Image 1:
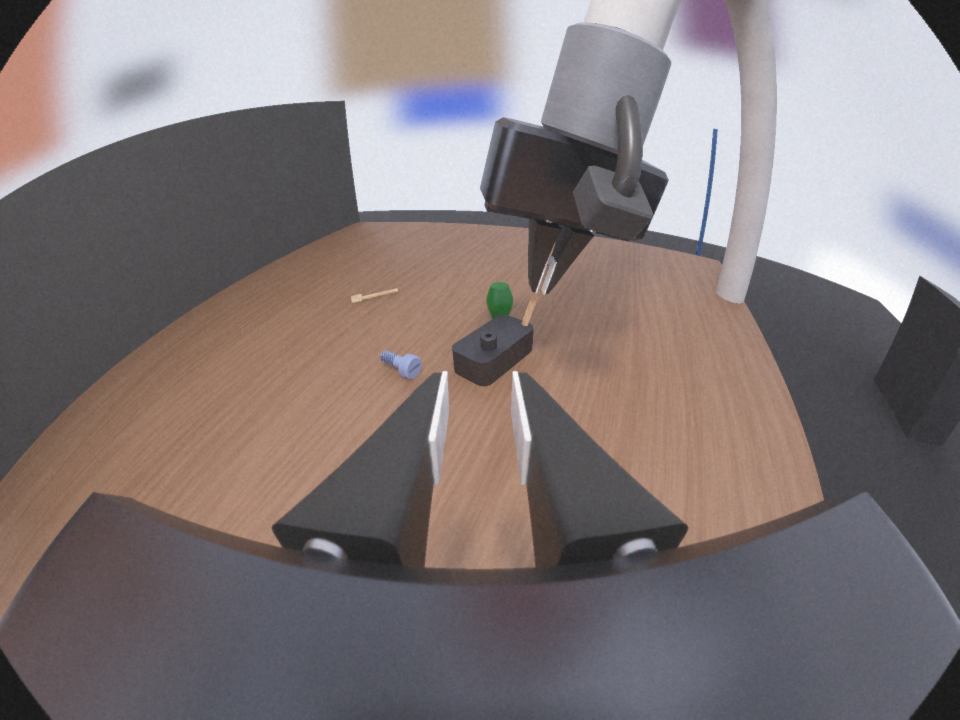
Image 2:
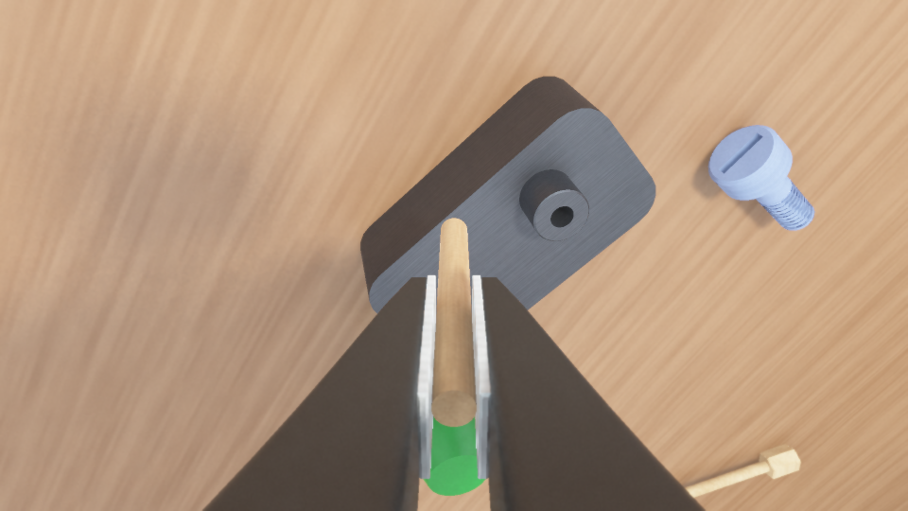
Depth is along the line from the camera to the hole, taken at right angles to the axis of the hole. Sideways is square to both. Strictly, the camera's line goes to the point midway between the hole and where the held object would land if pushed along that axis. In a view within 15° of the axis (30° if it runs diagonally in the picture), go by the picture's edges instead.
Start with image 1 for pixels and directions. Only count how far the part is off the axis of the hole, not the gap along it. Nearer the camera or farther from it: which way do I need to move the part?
Farther from it.
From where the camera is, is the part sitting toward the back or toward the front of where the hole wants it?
front
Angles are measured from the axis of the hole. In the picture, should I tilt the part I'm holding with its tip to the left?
No
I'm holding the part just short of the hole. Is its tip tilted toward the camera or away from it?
Away from the camera.
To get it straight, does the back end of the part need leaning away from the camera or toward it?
Away from the camera
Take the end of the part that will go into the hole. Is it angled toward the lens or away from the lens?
Away from the lens
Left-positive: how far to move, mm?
32.5 mm
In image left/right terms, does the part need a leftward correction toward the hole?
Yes
